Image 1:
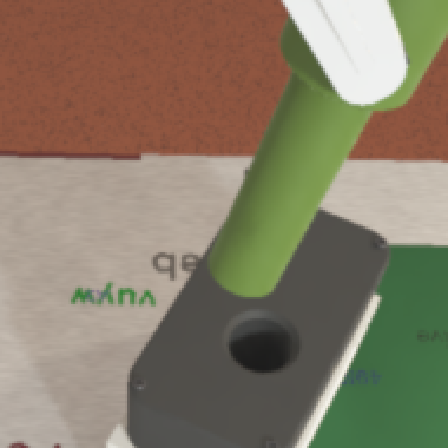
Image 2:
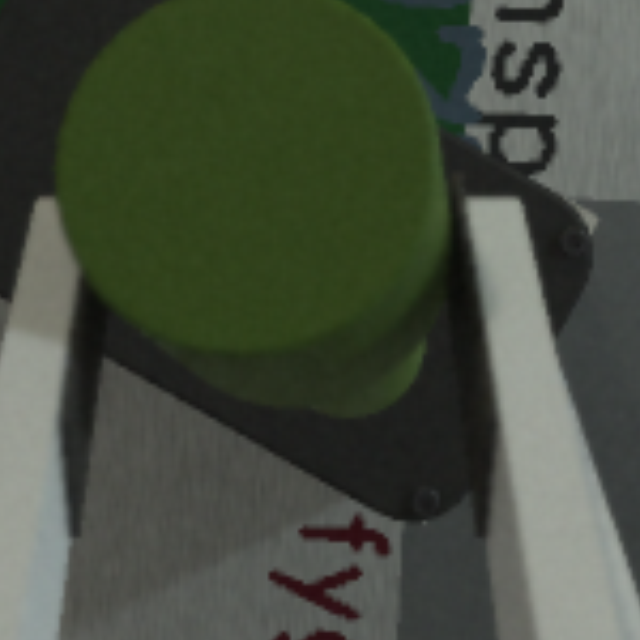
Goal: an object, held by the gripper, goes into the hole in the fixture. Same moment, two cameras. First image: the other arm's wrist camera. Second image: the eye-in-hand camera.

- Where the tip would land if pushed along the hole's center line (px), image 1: x=225, y=348
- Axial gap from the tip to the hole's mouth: 38.7 mm
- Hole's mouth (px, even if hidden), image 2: x=323, y=240
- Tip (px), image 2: x=348, y=341
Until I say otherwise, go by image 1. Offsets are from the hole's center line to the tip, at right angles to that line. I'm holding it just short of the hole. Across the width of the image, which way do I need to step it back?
To the right.
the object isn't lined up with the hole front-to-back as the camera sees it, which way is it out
forward, toward the camera
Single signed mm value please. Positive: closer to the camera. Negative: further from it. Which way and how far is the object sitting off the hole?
5.5
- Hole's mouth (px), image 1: x=261, y=341
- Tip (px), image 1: x=242, y=270
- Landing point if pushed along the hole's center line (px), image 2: x=338, y=317
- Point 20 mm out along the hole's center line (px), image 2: x=327, y=245
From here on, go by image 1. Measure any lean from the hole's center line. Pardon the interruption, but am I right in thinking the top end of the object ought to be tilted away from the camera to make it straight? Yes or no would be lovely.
No
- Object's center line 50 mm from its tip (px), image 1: x=321, y=113
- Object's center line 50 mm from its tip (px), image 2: x=307, y=271
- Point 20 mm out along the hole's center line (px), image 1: x=272, y=304
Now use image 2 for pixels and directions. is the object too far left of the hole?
no
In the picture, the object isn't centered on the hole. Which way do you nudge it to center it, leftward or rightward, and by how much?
Leftward, 2.3 mm
